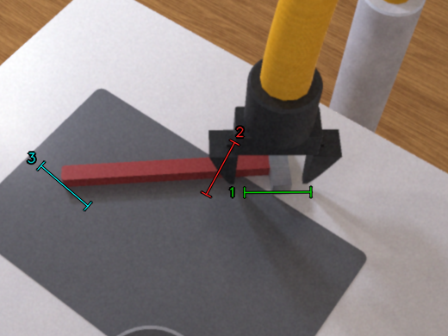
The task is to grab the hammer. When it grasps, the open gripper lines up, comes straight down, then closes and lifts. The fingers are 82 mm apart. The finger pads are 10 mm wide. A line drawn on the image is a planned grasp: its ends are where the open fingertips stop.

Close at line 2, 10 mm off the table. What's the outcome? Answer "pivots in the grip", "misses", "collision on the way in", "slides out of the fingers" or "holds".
pivots in the grip
